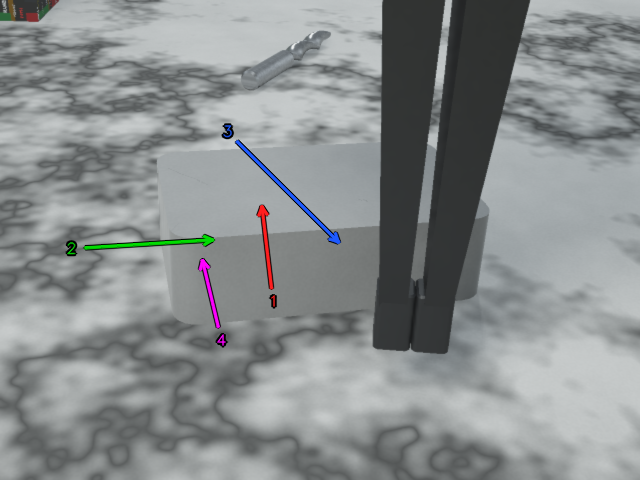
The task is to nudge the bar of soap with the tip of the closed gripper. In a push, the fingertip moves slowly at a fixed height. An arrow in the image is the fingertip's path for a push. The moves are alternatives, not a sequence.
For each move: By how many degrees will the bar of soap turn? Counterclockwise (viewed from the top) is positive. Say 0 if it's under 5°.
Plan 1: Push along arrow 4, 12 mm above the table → -14
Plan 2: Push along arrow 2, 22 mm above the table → 9
